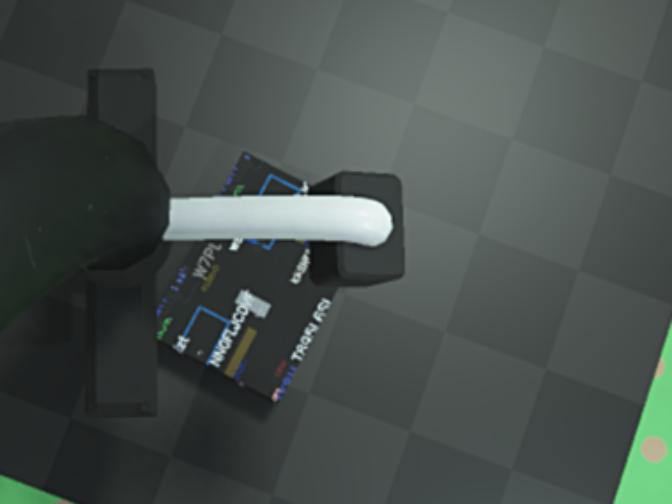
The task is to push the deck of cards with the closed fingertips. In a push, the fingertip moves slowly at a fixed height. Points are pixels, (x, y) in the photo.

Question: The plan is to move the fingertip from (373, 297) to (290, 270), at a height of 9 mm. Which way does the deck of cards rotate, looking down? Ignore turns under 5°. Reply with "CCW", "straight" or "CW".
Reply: CCW
